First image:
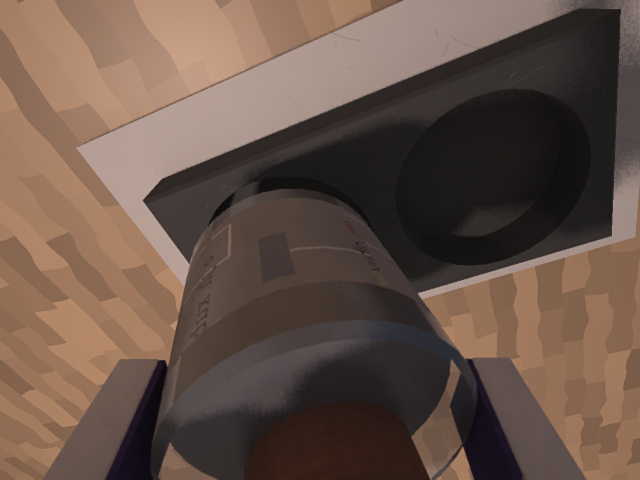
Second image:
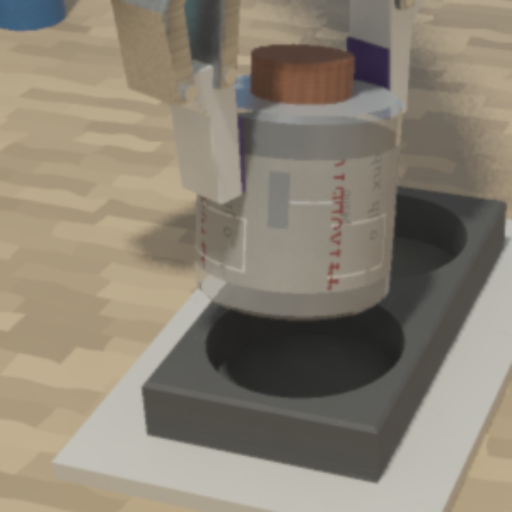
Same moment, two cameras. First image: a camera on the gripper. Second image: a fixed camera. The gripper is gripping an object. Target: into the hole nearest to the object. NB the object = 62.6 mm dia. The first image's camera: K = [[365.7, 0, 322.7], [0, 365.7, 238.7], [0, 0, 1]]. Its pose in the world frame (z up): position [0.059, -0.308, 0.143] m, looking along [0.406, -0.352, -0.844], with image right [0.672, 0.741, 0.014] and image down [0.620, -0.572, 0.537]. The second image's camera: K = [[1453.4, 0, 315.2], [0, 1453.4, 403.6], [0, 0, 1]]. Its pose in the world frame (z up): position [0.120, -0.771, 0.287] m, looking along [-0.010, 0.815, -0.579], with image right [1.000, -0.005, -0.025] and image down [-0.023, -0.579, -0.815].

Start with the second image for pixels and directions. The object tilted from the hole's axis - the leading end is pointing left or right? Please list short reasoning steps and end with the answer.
Leading end at (292, 287)
50 mm back along its center line: (299, 134)
If it were straight, that would be at (286, 145)
The difference has a component of 13.2 px right
At about 3.27 px/mm, that's 13.2 / 3.27 = 4.0 mm
Its back end leans asin(4.0 / 50) = 5° that way, so its leading end points left
=> left
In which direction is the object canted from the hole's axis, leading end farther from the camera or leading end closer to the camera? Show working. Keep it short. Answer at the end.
Leading end at (292, 287)
50 mm back along its center line: (299, 134)
If it were straight, that would be at (286, 145)
The difference has a component of 13.3 px farther from the camera
At about 1.41 px/mm, that's 13.3 / 1.41 = 9.4 mm
Its back end leans asin(9.4 / 50) = 11° that way, so its leading end points closer to the camera
=> closer
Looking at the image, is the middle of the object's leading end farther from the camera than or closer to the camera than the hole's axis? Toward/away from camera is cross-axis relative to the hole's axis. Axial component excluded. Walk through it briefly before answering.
The second image: leading end at (292, 287), hole at (305, 340)
The first image: leading end at (288, 275), hole at (291, 256)
Let g be the gap along the axis, d the offset away from the second image's camera, and s the offset to the right in the second image
s ≈ -3.6 mm
In the second image it looks 17.4 mm out along the axis: 0.84 g + 0.54 d = 17.4
In the first image it looks 6.4 mm out along the axis: 0.58 g - 0.63 d + 0.51 s = 6.4
Solving: g = 18.3 mm, d = 3.8 mm
=> farther
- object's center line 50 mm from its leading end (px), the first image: (316, 400)
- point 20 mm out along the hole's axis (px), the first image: (288, 290)
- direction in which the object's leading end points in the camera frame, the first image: [-0.21, -0.46, 0.86]
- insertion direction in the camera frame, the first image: [-0.01, -0.54, 0.84]
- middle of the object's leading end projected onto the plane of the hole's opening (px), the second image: (293, 335)
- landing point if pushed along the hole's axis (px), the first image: (291, 245)
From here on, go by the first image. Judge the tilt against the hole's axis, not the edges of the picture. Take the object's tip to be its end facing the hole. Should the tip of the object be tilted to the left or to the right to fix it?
The tip should be tilted to the right.
